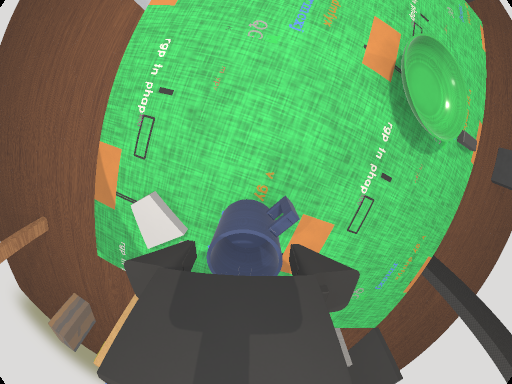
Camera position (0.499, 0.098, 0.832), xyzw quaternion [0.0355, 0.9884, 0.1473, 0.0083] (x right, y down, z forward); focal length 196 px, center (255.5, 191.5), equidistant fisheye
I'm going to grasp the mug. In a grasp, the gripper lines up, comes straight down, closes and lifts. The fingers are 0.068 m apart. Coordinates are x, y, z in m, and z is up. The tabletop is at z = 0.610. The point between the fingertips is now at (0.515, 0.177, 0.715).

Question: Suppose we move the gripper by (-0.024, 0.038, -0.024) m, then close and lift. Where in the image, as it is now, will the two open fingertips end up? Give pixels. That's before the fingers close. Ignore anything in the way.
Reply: (237, 269) and (311, 268)

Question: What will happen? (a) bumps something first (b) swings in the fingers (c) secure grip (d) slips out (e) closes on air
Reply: e

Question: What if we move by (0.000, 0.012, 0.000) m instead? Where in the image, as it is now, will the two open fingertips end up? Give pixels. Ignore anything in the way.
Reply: (199, 261) and (289, 265)

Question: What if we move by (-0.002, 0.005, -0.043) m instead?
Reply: (211, 228) and (285, 230)
